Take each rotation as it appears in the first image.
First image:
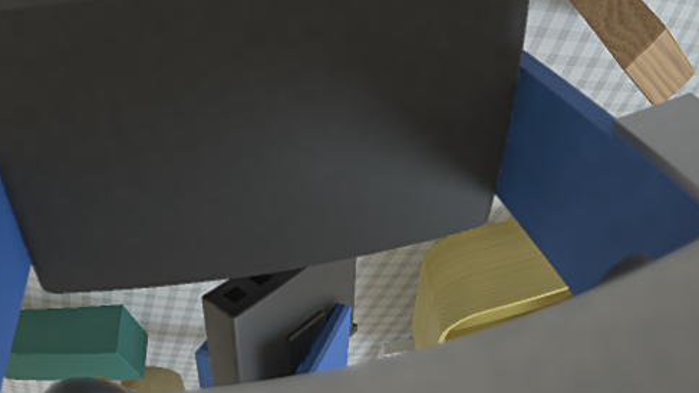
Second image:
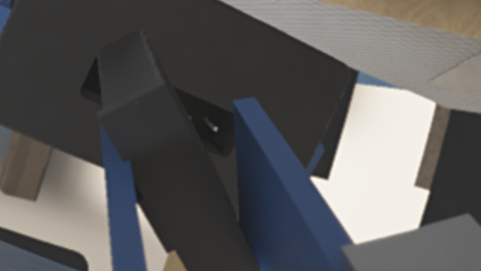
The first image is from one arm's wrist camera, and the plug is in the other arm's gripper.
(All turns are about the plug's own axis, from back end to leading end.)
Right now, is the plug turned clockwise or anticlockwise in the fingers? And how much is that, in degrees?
20 degrees clockwise

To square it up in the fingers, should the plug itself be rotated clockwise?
no
